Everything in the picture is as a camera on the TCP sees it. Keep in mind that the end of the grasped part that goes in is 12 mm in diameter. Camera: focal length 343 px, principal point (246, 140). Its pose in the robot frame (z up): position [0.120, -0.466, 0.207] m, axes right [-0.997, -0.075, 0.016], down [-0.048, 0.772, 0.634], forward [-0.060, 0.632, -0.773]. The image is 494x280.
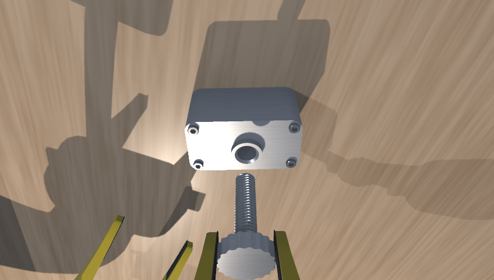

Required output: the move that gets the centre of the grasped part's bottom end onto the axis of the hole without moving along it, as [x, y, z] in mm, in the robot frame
[-1.0, -2.7, 0.0]

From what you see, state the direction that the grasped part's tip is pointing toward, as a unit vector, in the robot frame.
[0.00, 0.00, -1.00]

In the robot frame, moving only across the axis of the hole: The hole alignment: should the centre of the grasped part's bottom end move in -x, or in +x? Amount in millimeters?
-x, 1.0 mm

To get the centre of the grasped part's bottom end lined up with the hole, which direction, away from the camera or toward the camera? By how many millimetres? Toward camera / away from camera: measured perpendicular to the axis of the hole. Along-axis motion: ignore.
Toward, 2.6 mm

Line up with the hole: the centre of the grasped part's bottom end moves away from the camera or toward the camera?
Toward

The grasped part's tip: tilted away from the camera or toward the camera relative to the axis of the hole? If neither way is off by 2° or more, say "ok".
ok
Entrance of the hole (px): (246, 155)
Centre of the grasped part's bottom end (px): (245, 179)
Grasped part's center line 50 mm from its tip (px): (246, 253)
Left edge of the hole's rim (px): (237, 155)
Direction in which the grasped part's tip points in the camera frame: [-0.01, -0.63, 0.77]
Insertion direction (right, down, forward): [-0.02, -0.63, 0.77]
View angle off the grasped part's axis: 46°
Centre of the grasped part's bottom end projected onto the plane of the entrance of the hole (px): (244, 158)
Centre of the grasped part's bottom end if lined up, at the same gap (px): (247, 176)
